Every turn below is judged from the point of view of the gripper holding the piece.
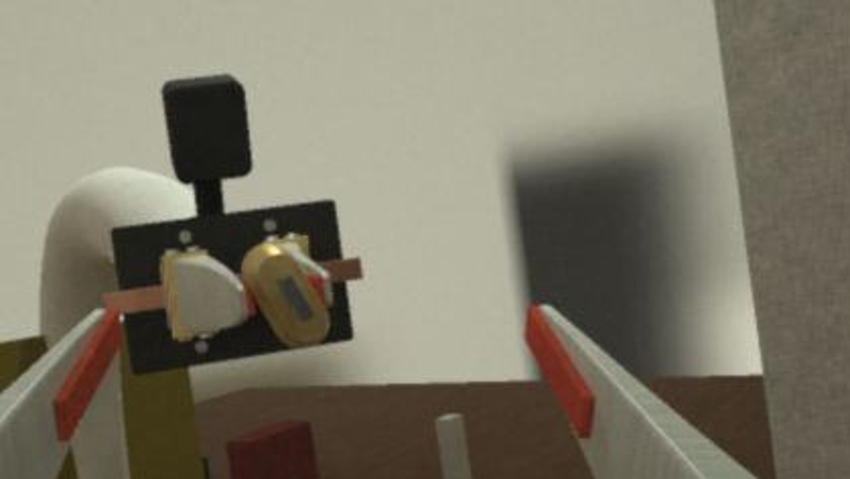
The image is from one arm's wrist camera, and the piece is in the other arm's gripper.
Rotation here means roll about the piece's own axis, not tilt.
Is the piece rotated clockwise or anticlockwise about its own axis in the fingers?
clockwise
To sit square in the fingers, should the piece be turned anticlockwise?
yes
